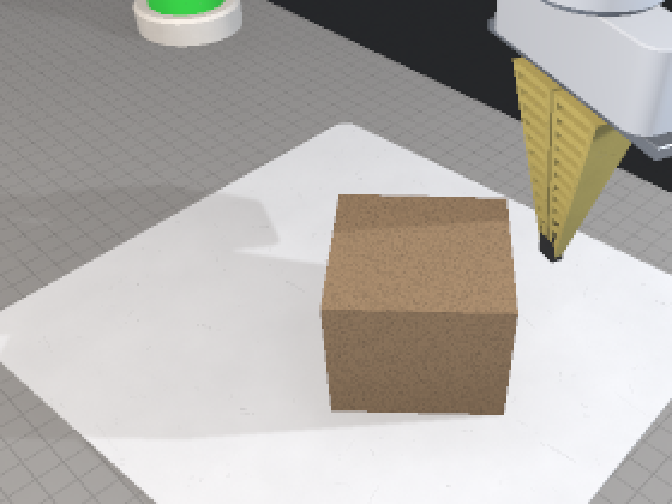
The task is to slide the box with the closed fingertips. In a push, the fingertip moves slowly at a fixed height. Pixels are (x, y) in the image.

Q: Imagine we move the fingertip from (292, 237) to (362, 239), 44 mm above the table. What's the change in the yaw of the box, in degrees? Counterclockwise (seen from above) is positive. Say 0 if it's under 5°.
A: -13

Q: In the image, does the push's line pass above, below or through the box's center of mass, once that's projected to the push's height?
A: Above it
